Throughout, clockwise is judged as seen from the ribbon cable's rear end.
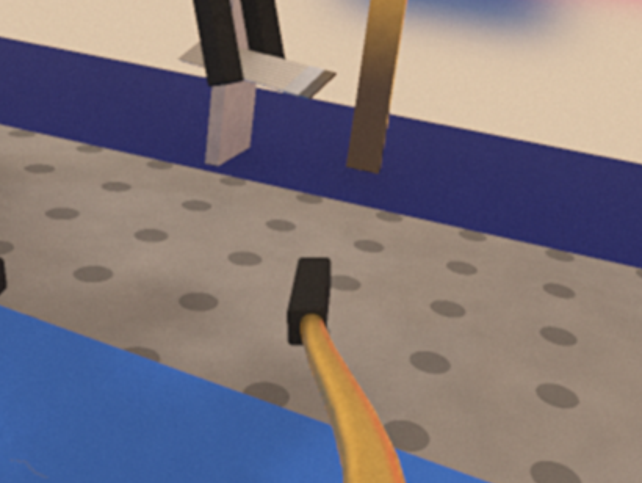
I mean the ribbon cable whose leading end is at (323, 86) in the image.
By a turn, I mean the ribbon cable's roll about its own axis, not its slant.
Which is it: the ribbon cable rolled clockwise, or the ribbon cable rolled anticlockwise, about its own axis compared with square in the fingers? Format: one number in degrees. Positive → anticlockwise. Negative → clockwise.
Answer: -31.2
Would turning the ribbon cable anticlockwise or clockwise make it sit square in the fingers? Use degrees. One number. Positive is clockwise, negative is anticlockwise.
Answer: -31.2
